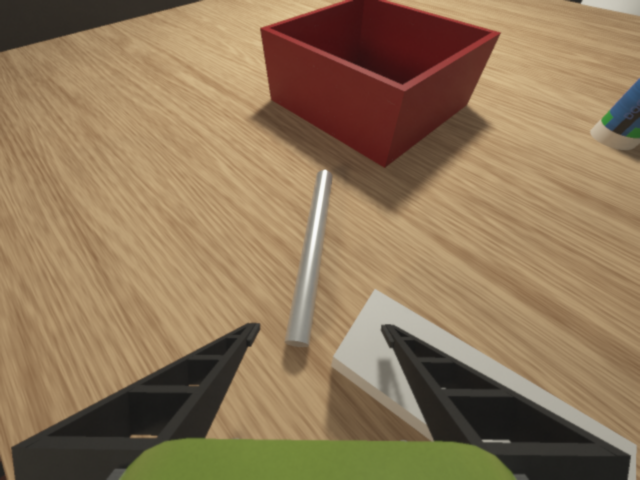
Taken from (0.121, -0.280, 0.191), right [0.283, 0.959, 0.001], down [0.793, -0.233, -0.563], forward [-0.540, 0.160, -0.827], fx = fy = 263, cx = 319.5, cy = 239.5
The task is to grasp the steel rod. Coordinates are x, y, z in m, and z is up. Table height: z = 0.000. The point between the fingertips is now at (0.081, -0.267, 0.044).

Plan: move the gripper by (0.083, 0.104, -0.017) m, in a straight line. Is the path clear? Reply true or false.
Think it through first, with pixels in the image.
Path of the gripper's tip: (320, 326) to (567, 439)
Height above the table: 0.044 m to 0.027 m
After 0.086 m, a finger hits the block at (405, 399).
Answer: false

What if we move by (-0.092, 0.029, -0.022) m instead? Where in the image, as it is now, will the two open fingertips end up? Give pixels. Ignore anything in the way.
(282, 215) and (362, 216)

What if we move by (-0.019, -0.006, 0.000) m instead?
(245, 298) and (357, 299)

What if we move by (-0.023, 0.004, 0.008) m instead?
(258, 281) and (373, 282)

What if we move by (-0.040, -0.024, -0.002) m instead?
(211, 275) and (317, 276)
